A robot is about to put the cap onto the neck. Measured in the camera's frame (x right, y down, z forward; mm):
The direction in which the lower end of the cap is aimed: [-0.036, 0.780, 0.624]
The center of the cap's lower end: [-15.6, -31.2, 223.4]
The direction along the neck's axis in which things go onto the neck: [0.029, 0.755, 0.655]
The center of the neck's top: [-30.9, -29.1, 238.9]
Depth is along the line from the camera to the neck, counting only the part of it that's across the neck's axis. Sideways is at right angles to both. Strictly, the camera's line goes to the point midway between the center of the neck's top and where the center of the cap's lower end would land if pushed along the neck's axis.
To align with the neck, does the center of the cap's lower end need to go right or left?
left

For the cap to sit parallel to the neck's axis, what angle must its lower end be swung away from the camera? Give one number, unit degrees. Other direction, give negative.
2

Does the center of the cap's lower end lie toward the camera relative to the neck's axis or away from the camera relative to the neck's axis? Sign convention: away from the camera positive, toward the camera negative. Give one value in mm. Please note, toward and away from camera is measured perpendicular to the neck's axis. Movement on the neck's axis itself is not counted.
-12.5

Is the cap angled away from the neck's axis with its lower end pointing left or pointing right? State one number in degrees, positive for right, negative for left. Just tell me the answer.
-4
